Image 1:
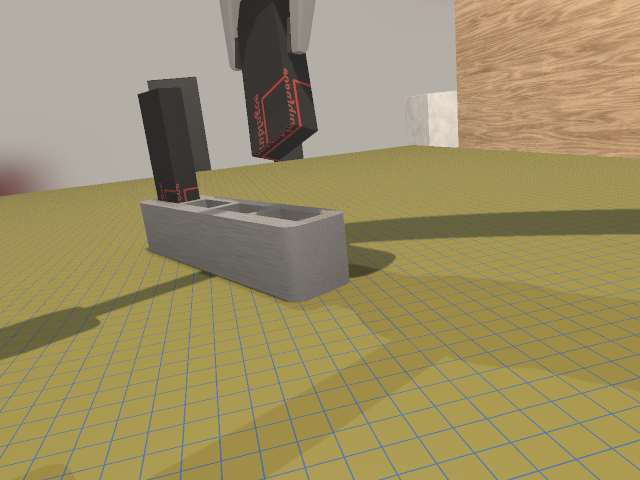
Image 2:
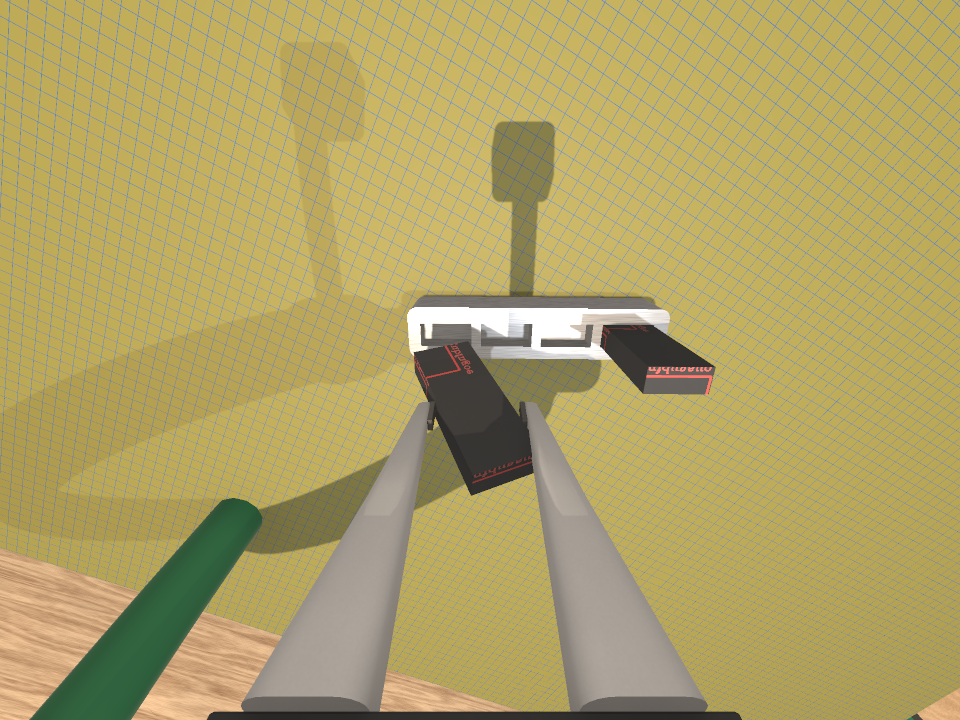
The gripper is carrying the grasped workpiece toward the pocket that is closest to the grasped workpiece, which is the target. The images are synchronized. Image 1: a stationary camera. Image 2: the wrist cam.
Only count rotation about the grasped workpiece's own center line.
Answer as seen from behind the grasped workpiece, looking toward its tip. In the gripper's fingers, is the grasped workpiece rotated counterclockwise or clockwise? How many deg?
clockwise, 4°
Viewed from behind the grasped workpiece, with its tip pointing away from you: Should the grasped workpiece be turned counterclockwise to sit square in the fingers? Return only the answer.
yes
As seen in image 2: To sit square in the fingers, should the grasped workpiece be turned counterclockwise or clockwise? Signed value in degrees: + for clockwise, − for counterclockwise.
-4
